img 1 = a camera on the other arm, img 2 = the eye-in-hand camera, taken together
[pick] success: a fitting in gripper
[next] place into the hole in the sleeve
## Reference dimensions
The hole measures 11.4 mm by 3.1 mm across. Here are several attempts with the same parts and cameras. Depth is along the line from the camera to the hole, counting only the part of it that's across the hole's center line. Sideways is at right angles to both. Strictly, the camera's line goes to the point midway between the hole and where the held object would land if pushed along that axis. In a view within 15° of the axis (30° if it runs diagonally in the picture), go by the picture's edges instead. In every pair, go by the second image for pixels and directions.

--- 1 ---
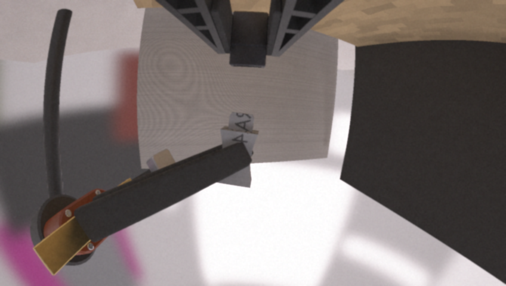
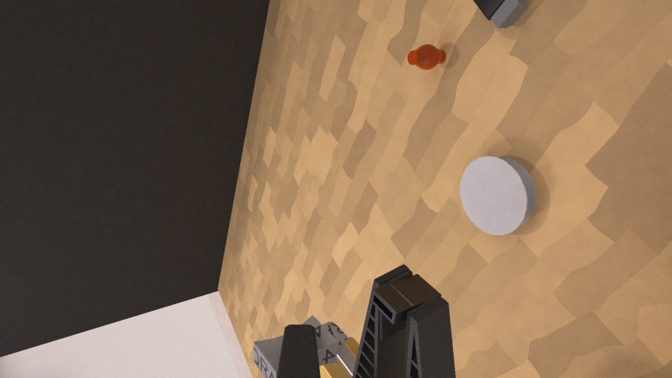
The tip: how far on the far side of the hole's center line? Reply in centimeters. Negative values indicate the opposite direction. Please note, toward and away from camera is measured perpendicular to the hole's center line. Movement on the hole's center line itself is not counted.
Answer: +0.14

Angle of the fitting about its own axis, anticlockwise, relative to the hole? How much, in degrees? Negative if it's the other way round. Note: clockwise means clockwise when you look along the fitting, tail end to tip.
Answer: +3

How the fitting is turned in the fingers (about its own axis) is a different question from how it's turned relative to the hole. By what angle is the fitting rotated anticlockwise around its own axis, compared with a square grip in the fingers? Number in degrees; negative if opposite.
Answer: 0

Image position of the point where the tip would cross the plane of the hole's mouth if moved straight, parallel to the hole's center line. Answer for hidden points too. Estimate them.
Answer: (382,313)

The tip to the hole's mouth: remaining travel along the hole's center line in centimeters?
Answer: 1.95 cm

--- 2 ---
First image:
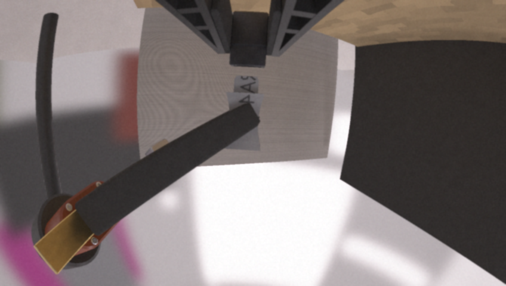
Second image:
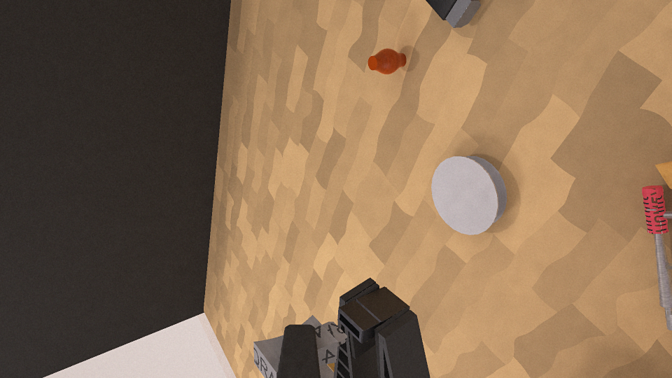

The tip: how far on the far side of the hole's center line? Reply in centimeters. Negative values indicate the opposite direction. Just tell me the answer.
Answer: 0.00

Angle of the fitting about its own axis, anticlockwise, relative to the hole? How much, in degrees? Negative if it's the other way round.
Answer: 0

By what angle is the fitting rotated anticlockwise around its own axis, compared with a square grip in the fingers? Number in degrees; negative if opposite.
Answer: 0

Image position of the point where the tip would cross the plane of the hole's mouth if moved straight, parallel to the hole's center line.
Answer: (349,325)

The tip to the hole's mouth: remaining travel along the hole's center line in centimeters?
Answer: 0.41 cm

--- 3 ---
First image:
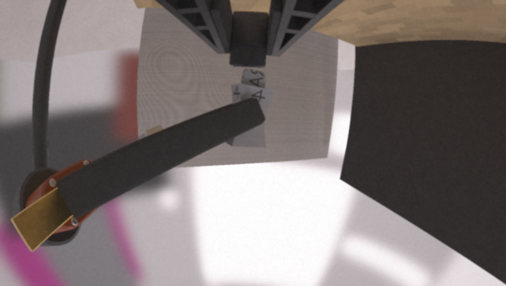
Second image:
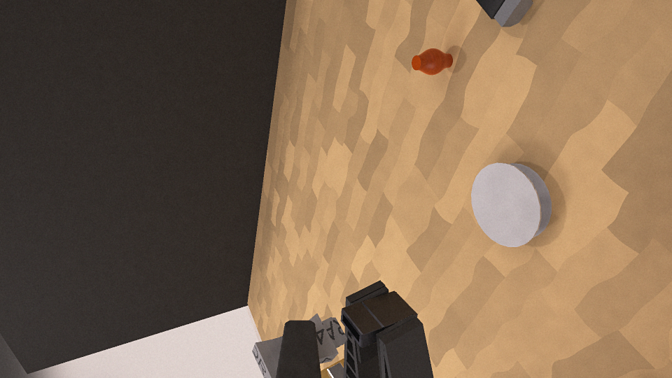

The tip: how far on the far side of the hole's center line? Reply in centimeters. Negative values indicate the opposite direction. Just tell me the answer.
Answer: +0.41

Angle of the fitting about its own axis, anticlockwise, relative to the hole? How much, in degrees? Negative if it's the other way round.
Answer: -29

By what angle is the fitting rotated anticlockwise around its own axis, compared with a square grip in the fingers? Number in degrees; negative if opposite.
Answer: -29

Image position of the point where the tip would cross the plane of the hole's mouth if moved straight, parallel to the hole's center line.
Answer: (345,327)

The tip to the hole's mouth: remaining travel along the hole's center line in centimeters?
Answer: 0.19 cm

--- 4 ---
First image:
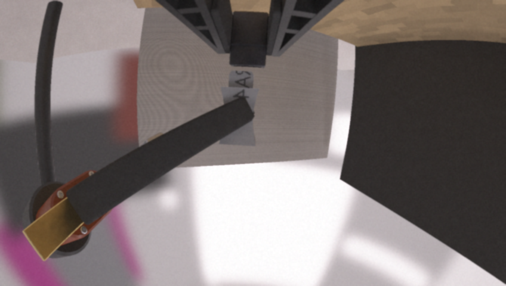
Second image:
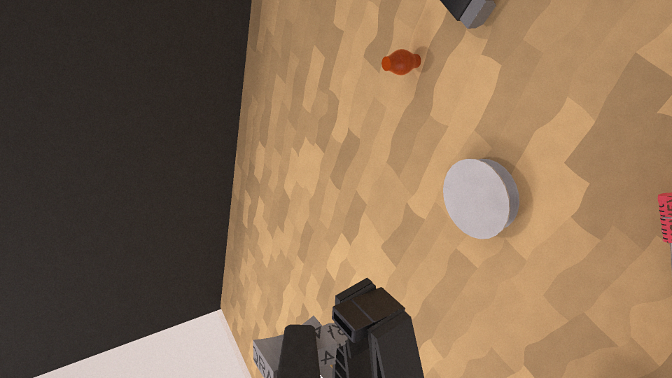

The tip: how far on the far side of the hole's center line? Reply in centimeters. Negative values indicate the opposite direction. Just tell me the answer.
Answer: -0.10

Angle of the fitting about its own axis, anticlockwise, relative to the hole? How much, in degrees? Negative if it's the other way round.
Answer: 0

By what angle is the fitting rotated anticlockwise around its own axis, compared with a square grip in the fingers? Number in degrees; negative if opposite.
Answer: 0

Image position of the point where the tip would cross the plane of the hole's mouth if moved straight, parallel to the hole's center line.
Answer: (345,329)

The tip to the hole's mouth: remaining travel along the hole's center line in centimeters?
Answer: 0.22 cm

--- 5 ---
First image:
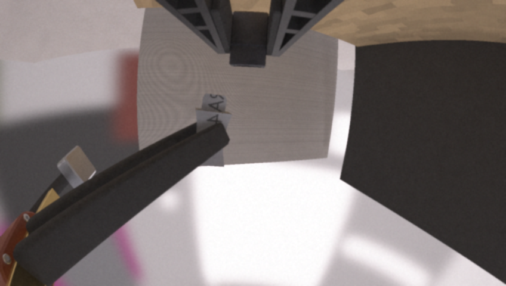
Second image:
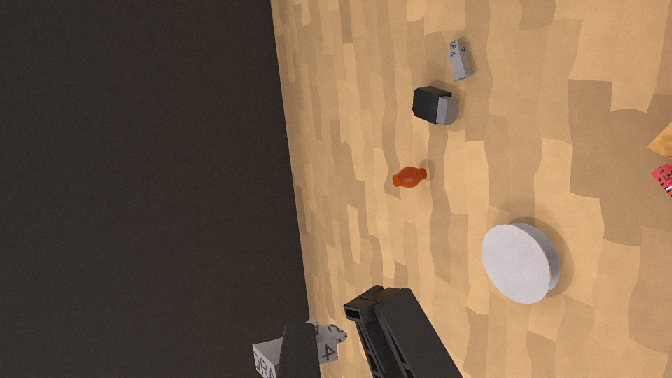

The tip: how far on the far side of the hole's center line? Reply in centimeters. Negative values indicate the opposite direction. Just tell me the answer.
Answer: -1.21

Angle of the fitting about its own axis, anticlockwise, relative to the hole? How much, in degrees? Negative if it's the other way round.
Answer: -18

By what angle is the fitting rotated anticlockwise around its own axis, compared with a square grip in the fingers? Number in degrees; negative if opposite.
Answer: +14

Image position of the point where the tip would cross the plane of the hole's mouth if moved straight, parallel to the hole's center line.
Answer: (369,318)

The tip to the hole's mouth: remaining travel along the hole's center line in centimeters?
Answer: 1.24 cm

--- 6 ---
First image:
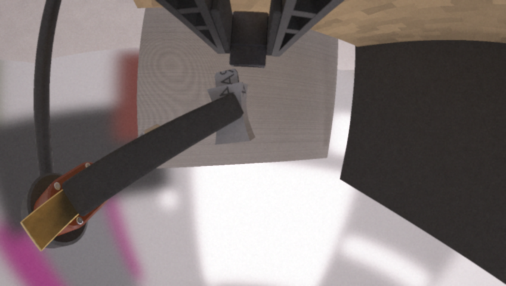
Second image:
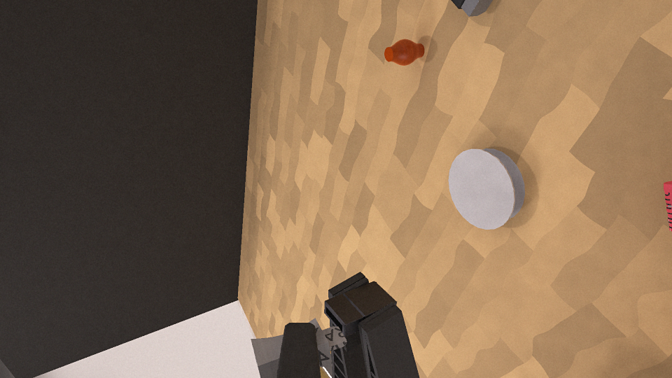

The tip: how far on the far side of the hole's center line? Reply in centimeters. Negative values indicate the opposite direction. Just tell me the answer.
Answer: -0.69

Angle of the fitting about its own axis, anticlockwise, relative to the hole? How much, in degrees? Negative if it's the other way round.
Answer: +13

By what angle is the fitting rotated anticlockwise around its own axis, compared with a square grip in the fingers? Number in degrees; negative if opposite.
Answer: +11

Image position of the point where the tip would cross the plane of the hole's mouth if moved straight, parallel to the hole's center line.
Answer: (347,332)

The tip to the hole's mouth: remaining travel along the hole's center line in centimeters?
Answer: 0.21 cm
